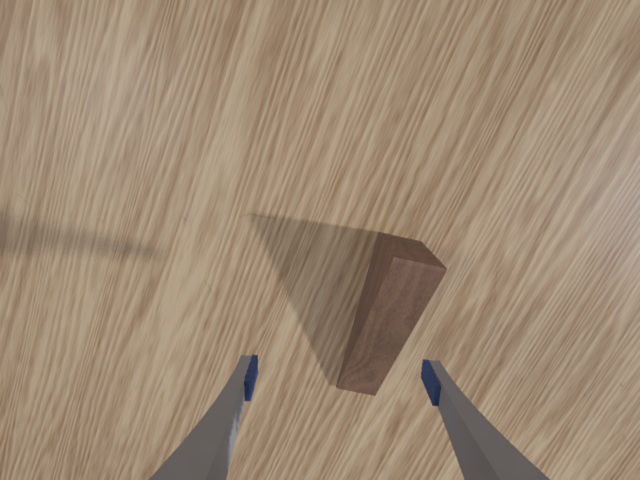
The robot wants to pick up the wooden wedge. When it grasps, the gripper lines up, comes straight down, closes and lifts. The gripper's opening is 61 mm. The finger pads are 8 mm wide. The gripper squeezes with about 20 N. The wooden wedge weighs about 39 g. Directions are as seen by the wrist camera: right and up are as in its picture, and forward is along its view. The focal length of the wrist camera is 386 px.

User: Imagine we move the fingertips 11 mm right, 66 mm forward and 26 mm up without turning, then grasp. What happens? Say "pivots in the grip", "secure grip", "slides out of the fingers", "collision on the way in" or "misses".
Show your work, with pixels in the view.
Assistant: Open fingertips: (297, 276) and (409, 279)
Their height above the table: 13 mm
Way in: a finger hits the wooden wedge at (432, 294).
Answer: collision on the way in

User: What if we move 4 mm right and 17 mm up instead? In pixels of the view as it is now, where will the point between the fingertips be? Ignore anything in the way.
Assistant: (349, 319)

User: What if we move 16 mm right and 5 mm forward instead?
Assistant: (379, 361)
